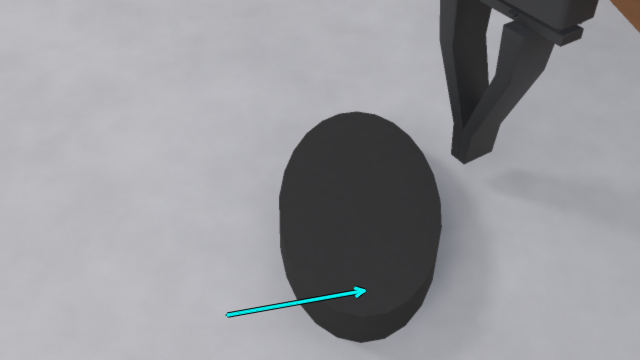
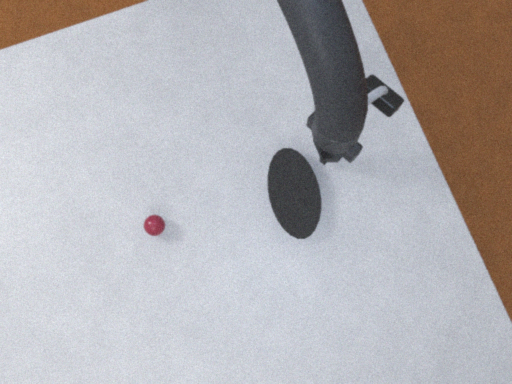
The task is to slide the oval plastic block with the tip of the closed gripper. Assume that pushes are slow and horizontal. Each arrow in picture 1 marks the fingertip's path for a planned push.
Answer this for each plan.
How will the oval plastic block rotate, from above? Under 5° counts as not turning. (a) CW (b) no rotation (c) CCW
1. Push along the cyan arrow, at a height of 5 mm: c
